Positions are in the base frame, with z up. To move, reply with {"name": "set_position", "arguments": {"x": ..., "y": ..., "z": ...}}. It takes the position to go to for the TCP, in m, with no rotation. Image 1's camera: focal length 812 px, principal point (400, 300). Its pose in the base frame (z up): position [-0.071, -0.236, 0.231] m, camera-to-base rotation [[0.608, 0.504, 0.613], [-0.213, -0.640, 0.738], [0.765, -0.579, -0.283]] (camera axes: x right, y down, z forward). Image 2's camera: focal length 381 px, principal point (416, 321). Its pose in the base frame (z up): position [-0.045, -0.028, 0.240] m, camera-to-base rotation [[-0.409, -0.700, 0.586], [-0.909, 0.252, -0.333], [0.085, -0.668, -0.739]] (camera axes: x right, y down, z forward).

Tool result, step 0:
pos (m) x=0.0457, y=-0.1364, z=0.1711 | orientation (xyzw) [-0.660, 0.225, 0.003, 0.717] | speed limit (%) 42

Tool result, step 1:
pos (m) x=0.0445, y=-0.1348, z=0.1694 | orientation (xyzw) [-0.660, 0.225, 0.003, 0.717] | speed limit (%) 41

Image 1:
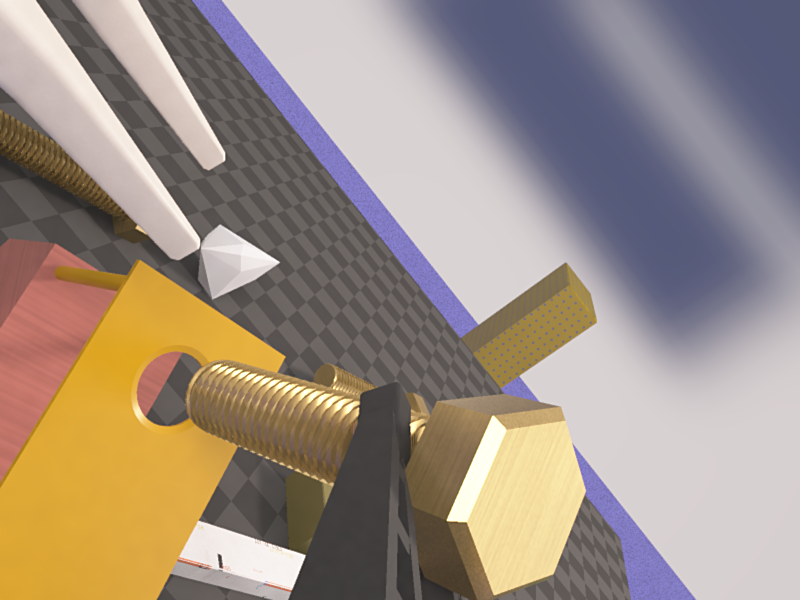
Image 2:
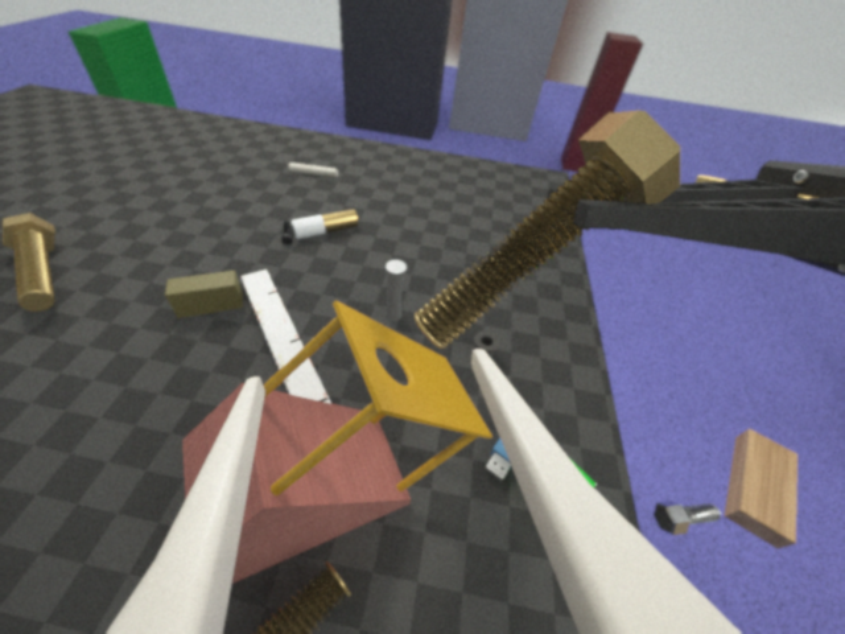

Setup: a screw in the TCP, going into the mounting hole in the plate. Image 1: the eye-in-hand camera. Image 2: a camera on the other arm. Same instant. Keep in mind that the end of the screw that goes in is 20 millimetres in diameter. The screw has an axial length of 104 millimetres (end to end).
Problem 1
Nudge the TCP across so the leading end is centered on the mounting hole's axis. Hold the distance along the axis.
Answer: {"name": "set_position", "arguments": {"x": 0.0446, "y": -0.1365, "z": 0.1675}}
